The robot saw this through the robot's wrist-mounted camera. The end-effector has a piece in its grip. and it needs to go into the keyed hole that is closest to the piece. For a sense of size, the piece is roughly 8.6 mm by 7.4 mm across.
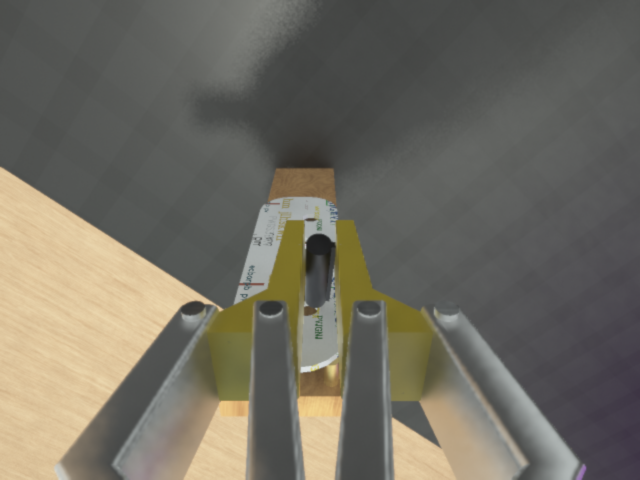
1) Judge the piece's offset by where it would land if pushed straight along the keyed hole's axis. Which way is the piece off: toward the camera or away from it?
Toward the camera, 4 mm.
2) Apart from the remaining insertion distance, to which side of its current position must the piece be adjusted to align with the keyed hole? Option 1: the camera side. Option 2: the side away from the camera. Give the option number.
2
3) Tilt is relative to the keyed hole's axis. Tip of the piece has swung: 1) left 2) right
1
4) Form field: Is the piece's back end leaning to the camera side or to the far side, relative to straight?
The back end leans 25° to the camera side.
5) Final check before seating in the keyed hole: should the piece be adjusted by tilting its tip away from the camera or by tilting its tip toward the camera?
It should be adjusted by tilting its tip 25° toward the camera.
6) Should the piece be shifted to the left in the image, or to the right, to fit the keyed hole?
It should be shifted to the left.
